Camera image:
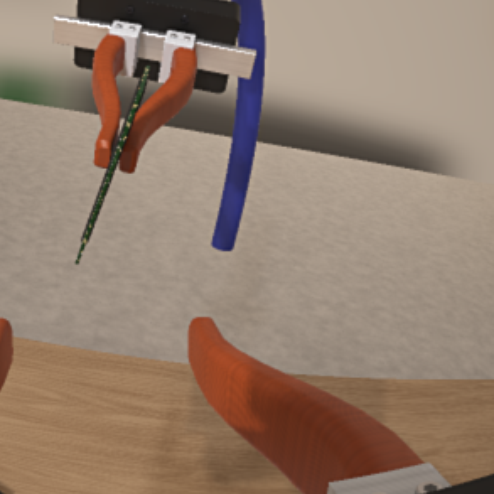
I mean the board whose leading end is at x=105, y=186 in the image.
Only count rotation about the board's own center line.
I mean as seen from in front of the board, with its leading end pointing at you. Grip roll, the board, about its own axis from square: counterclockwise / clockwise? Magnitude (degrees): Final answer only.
clockwise, 11°
